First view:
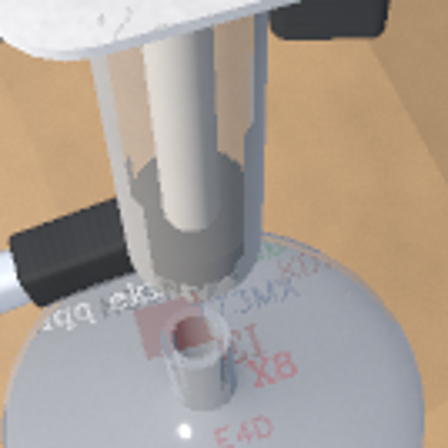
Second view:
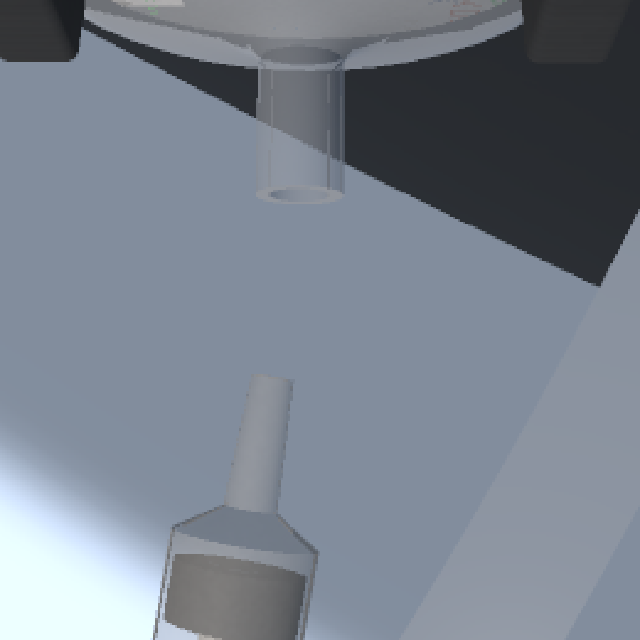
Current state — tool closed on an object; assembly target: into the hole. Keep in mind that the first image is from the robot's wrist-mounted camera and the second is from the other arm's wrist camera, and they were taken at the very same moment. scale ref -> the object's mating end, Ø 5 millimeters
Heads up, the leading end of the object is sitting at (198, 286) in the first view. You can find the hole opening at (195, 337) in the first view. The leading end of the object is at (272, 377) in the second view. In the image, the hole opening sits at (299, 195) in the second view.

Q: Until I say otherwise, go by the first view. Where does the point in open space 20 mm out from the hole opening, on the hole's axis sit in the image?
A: (179, 260)
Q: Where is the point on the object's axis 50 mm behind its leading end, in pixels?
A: (181, 87)
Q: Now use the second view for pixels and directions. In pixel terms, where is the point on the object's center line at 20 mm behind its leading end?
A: (237, 583)
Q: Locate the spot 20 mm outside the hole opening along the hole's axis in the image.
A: (297, 404)
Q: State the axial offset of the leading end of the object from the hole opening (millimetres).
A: 17.4 mm
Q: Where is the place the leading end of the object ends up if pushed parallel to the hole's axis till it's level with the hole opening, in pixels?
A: (275, 198)
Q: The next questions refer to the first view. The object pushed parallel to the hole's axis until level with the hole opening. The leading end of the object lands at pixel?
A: (211, 350)
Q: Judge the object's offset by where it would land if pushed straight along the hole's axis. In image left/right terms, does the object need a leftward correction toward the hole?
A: Yes
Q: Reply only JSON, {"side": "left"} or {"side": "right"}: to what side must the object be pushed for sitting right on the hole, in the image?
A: {"side": "left"}
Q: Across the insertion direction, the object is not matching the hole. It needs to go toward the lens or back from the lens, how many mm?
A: Back from the lens, 2.2 mm.
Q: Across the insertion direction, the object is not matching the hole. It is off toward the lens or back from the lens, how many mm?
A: Toward the lens, 2.2 mm.
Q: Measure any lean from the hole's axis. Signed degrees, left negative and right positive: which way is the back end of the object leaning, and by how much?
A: +2°
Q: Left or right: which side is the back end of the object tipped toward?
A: Right
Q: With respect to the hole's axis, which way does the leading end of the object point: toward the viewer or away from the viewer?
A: away
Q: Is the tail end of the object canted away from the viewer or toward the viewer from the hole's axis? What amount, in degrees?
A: toward, 9 degrees
